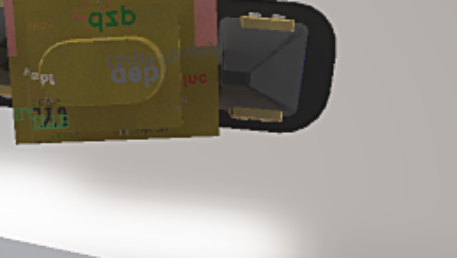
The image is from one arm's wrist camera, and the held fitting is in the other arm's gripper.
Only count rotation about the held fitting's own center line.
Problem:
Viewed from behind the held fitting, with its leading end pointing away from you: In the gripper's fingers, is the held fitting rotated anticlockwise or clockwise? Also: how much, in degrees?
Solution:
clockwise, 8°
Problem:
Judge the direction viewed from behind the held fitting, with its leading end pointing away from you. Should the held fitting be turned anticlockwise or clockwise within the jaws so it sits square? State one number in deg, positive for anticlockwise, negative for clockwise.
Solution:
+8
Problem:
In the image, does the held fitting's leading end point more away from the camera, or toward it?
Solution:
toward
